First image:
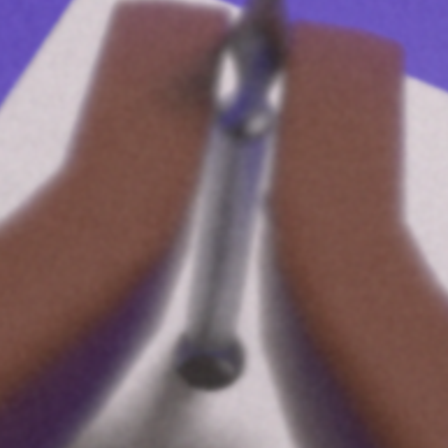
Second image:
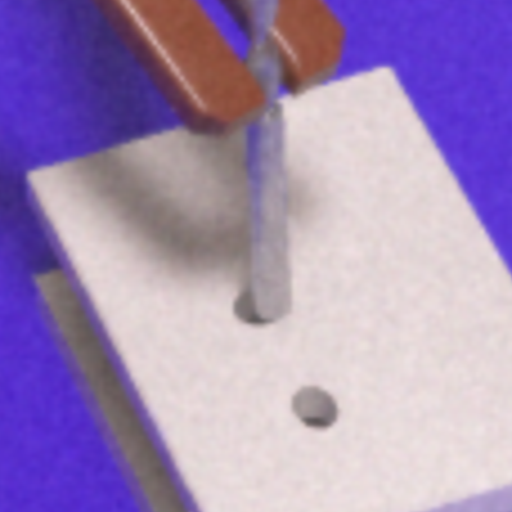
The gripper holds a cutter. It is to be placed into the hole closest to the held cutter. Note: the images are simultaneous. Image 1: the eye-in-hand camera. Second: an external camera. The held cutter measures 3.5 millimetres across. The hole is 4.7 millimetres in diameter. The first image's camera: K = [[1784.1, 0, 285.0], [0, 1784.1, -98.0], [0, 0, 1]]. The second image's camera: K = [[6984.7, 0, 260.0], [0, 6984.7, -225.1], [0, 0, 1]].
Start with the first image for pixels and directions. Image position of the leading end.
[210, 330]

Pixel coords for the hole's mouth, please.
[210, 357]

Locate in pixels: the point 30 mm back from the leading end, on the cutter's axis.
[253, 59]

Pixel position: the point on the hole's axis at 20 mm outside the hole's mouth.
[237, 192]

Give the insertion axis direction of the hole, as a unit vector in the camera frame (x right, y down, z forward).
[-0.11, 0.67, 0.74]

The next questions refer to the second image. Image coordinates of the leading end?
[272, 308]

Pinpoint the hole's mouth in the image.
[259, 304]

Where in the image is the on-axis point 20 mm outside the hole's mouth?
[251, 144]

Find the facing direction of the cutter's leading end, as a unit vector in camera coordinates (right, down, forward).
[0.03, 0.75, 0.67]

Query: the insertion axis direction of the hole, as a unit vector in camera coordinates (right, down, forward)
[0.03, 0.74, 0.67]

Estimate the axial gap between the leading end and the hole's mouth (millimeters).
1 mm

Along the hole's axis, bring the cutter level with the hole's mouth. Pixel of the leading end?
[273, 313]

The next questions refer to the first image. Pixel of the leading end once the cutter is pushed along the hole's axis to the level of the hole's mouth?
[209, 334]

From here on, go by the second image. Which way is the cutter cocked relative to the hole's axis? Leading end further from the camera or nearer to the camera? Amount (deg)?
nearer, 0.1°

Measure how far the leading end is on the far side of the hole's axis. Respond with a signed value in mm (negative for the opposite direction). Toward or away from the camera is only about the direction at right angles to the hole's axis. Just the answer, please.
-1

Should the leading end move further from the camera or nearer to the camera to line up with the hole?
further

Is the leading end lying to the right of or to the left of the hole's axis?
right

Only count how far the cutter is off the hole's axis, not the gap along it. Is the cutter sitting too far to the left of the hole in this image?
No

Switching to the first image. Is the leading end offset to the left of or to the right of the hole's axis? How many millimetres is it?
0 mm
